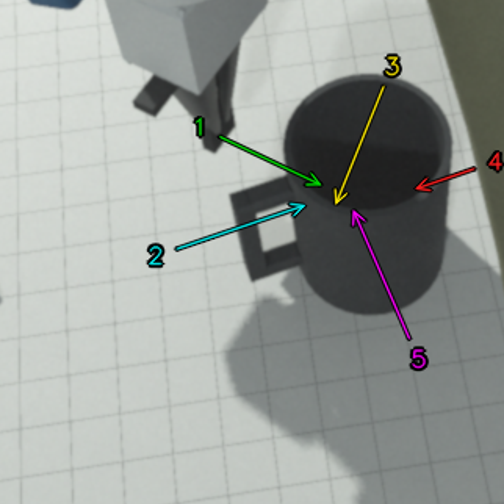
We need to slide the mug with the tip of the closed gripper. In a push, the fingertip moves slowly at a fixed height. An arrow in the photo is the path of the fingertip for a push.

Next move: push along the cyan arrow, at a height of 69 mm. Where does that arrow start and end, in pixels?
From (176, 248) to (303, 205)

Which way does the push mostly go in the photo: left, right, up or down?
right

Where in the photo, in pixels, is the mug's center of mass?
(357, 209)

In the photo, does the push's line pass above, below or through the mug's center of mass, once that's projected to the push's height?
Through it

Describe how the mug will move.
It slides along with almost no turn.
